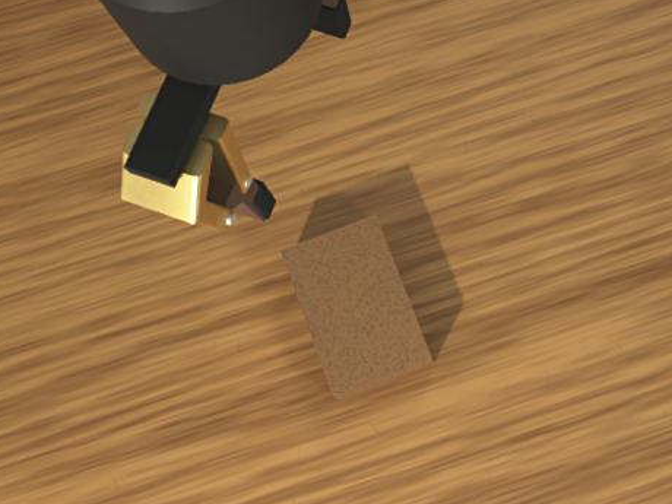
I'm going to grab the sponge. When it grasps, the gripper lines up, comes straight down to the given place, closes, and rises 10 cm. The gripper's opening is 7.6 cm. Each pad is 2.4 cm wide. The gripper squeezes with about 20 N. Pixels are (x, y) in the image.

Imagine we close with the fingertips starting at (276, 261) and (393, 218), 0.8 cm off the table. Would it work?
Yes.
